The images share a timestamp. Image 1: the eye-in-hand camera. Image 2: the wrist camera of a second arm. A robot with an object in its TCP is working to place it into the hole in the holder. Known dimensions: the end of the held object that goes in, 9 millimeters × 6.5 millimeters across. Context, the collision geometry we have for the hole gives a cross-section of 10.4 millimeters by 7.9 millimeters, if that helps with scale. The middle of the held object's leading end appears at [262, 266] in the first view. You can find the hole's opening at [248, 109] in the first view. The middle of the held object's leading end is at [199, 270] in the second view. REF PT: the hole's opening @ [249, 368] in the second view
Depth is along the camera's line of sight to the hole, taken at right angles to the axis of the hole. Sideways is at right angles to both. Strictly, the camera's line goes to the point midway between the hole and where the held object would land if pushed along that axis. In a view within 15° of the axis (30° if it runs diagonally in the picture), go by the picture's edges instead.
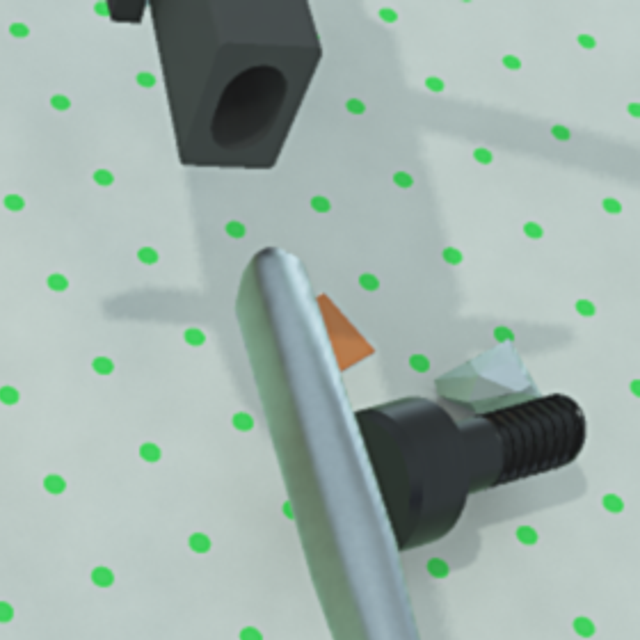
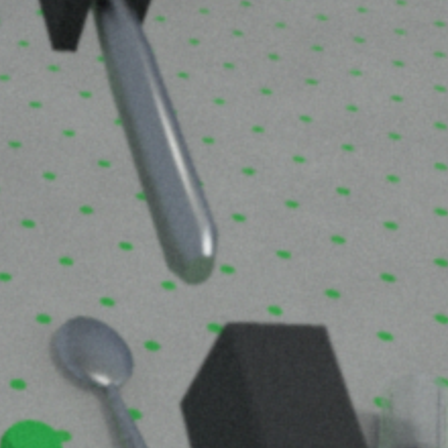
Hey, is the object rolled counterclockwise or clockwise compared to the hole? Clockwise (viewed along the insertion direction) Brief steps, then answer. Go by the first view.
Across its leading end, its midline runs from [249, 286] to [276, 246]
Matched to the hole, that would run from [253, 286] to [271, 246]
So it's rolled about 11° clockwise
So: Clockwise

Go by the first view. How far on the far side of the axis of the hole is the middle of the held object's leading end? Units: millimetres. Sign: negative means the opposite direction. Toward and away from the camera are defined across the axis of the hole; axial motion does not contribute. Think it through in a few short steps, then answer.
The first view: leading end at [262, 266], hole at [248, 109]
The second view: leading end at [199, 270], hole at [249, 368]
Let g be the gap along the axis, d the offset away from the first view's camera, and s the offset to the right in the first view
s ≈ -2.3 mm
In the first view it looks 16.1 mm out along the axis: 0.6 g + 0.8 d + 0.01 s = 16.1
In the second view it looks 14.8 mm out along the axis: 0.78 g - 0.25 d + 0.57 s = 14.8
Solving: g = 21.9 mm, d = 3.8 mm
So: 3.8

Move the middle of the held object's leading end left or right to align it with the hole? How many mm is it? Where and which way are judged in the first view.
Right, 2.3 mm

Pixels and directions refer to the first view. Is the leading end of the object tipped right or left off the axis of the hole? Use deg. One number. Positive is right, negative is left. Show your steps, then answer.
Leading end at [262, 266]
30 mm back along its center line: [322, 462]
If it were straight, that would be at [307, 463]
The difference has a component of 14.7 px right
At about 10.53 px/mm, that's 14.7 / 10.53 = 1.4 mm
Its tail end leans asin(1.4 / 30) = 3° that way, so its leading end points left
So: -3
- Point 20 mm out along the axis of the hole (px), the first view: [275, 221]
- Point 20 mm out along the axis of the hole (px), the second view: [216, 253]
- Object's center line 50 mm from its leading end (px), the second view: [122, 45]
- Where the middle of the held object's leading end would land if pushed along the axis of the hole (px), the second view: [233, 393]
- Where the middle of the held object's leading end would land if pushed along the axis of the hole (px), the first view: [234, 145]

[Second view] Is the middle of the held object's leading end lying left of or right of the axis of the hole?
Left

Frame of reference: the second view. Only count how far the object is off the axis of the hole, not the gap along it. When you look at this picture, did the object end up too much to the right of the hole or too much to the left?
left
